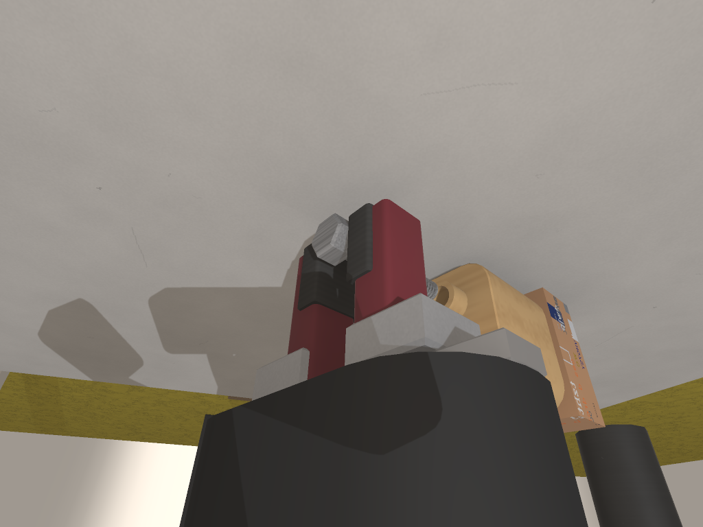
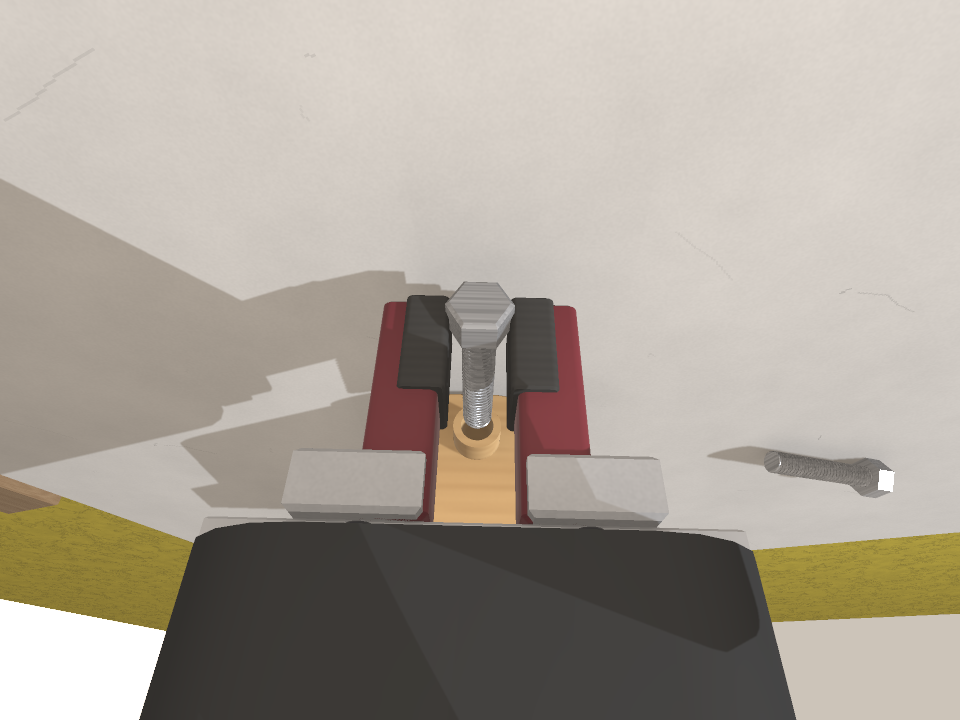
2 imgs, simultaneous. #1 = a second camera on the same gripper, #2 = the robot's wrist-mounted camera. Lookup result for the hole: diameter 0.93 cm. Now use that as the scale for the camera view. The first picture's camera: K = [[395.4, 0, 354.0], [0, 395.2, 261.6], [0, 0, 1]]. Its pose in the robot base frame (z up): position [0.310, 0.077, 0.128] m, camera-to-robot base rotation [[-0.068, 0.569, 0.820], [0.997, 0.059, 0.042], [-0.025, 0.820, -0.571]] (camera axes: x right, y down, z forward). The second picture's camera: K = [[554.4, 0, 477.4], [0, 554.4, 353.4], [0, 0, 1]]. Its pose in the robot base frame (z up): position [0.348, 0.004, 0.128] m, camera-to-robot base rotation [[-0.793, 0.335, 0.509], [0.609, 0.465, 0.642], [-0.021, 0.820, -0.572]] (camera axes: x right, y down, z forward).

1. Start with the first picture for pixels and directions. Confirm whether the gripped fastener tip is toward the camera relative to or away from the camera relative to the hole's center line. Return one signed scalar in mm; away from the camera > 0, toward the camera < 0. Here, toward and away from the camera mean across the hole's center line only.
0.1
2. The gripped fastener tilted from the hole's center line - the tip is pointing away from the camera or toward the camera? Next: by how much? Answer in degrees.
0°
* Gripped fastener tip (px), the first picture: (430, 292)
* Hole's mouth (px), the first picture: (438, 297)
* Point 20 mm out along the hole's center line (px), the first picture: (402, 277)
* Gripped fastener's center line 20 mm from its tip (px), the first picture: (391, 271)
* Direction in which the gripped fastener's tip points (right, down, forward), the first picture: [0.74, 0.40, 0.54]
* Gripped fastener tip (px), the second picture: (477, 416)
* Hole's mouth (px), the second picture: (477, 425)
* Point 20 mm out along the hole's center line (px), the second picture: (478, 388)
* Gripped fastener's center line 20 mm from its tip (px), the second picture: (478, 377)
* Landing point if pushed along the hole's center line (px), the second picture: (477, 424)
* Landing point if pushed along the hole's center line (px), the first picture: (438, 297)
